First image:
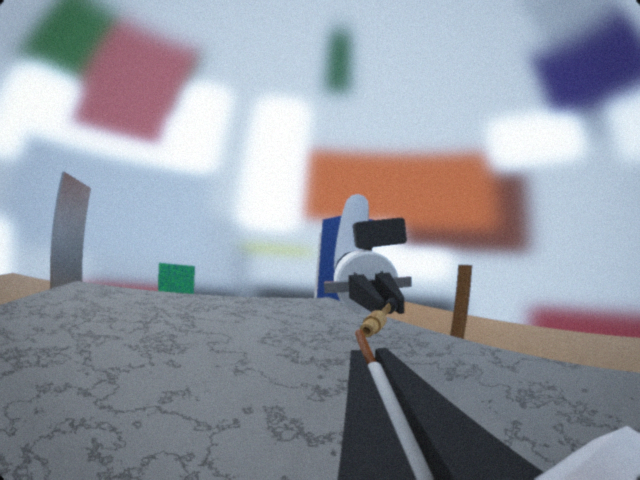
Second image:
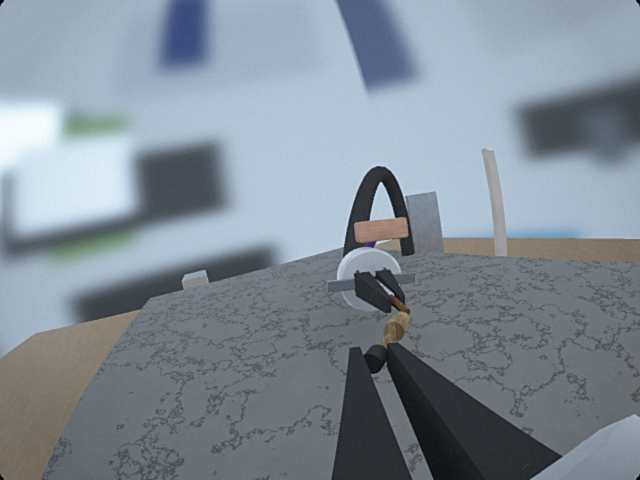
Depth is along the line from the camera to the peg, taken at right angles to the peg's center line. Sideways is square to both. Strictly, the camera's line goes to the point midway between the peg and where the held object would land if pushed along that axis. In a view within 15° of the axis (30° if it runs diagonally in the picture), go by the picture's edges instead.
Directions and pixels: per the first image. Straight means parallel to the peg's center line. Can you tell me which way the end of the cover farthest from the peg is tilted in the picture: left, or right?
Right
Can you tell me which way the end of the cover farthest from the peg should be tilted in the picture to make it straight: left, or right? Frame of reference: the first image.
Left
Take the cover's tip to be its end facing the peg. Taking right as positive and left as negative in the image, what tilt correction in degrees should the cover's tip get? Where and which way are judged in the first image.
29°
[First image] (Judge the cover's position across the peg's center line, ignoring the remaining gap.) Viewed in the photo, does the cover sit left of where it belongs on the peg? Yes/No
No
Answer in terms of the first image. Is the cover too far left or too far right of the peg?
right
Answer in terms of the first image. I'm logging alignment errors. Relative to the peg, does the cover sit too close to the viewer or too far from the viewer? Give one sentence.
It sits too far from the viewer.
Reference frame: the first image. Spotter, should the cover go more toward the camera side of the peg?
Yes
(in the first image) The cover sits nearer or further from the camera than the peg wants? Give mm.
Further, 4 mm.
